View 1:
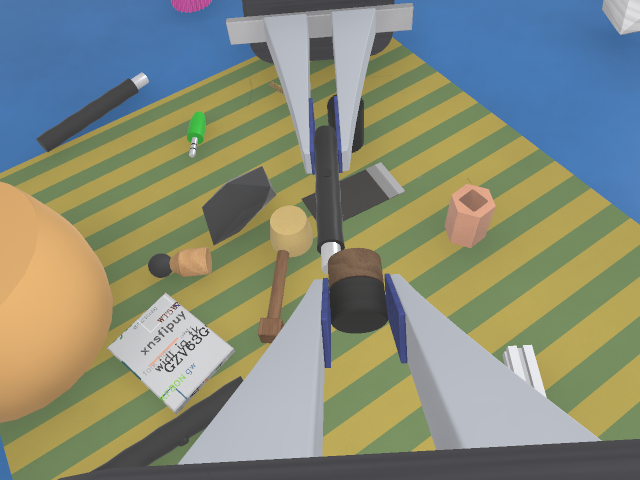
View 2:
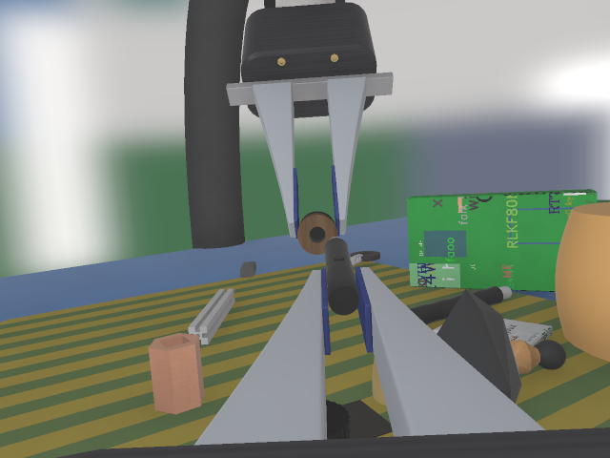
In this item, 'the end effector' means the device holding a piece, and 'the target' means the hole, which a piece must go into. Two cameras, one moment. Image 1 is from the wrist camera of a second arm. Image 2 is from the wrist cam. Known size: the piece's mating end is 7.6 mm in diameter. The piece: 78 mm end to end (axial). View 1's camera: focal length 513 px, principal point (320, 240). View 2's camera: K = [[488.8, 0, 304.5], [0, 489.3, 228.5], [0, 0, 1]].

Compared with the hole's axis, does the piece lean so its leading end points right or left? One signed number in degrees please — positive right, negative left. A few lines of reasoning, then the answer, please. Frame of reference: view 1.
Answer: Leading end at (331, 269)
50 mm back along its center line: (327, 175)
If it were straight, that would be at (325, 168)
The difference has a component of 0.7 px right
At about 2.32 px/mm, that's 0.7 / 2.32 = 0.3 mm
Its back end leans asin(0.3 / 50) = 0° that way
=> 0
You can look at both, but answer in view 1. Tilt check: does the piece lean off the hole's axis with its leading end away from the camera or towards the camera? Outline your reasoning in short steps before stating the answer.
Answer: Leading end at (331, 269)
50 mm back along its center line: (327, 175)
If it were straight, that would be at (325, 168)
The difference has a component of 7.4 px away from the camera
At about 1.53 px/mm, that's 7.4 / 1.53 = 4.8 mm
Its back end leans asin(4.8 / 50) = 6° that way, so its leading end points towards the camera
=> Towards
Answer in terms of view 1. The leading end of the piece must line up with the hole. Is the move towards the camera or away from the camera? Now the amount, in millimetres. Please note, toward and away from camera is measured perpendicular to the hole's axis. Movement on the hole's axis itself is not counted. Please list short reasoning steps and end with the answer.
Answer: Leading end at (331, 269), hole at (354, 262)
Gap along the axis ≈ 0.4 mm
Pushed straight in, it lands at (331, 270)
Its miss has a component of 6.7 px away from the camera
Scale that way ≈ 1.37 px/mm
Offset = 6.7 / 1.37 = 4.9 mm
=> 4.9 mm towards
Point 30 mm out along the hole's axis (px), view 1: (348, 197)
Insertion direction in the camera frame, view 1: [0.04, 0.83, -0.55]
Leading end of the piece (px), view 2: (335, 244)
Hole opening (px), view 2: (317, 234)
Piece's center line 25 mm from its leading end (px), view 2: (337, 257)
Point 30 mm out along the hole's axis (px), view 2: (317, 243)
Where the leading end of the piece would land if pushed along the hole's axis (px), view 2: (335, 243)
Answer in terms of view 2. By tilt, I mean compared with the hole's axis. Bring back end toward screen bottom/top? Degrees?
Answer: Toward screen top, 6°
